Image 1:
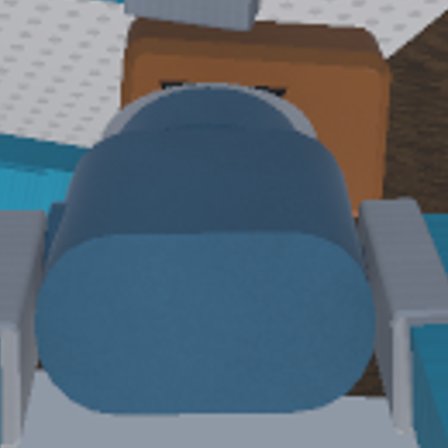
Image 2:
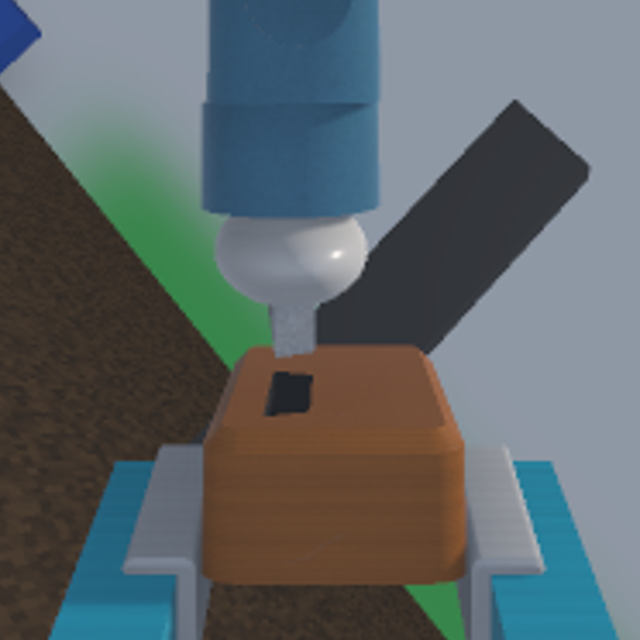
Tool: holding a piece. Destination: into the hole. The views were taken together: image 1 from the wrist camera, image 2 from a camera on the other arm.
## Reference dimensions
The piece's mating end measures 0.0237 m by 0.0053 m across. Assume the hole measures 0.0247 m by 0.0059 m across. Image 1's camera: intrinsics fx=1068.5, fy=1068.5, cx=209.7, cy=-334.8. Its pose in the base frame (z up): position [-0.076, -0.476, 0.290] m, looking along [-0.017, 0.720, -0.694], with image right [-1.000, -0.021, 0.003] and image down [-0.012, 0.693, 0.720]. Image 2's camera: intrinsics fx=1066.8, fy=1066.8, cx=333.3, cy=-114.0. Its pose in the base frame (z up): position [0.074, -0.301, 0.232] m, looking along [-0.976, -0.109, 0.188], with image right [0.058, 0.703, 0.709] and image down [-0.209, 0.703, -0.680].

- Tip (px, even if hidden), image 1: (209, 116)
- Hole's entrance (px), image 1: (222, 99)
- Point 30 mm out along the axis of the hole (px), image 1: (227, 177)
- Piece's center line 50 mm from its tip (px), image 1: (206, 272)
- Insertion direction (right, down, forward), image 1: [-0.02, -0.02, 1.00]
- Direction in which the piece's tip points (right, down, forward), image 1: [0.01, 0.00, 1.00]
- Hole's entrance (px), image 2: (290, 392)
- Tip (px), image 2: (290, 336)
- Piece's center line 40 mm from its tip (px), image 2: (290, 40)
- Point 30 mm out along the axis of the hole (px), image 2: (291, 166)
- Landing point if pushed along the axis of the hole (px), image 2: (290, 396)
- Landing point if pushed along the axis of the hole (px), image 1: (208, 99)

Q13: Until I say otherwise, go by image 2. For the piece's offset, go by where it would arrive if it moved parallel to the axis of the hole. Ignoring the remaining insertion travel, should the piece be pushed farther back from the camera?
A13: Yes.

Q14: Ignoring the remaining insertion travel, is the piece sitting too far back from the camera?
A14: No.
